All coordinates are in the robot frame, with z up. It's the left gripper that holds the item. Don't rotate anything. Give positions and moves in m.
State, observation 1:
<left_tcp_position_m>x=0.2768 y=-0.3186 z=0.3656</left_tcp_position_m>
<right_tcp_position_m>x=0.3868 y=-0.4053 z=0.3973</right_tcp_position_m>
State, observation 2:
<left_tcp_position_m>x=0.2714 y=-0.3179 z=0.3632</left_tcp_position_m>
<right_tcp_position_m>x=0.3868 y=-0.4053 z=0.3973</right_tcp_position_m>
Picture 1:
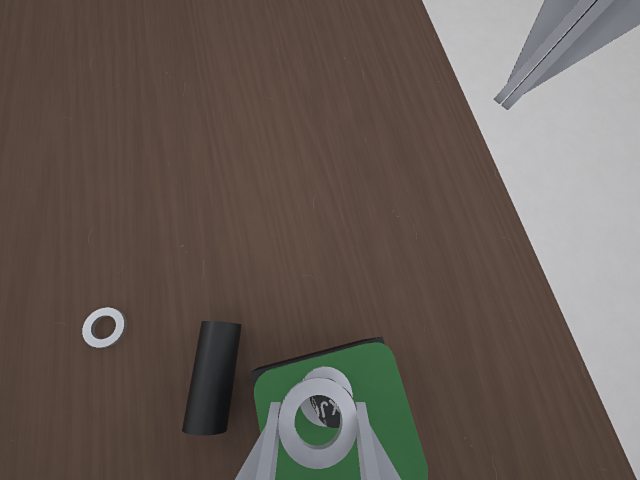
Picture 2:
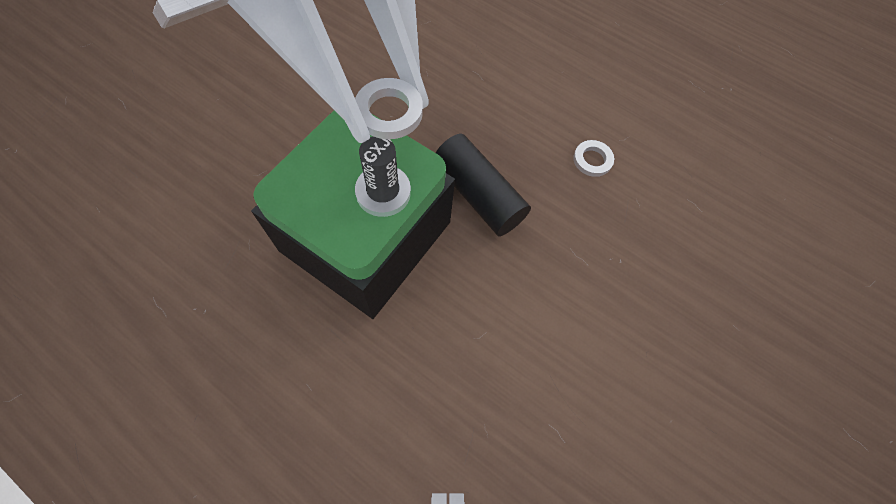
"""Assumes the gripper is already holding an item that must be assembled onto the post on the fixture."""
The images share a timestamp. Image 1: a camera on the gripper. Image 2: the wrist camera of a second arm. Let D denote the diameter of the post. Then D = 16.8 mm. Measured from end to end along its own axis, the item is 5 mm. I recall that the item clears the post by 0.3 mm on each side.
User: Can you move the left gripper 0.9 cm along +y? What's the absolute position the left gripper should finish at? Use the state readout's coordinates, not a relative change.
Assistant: x=0.2714 y=-0.3089 z=0.3632
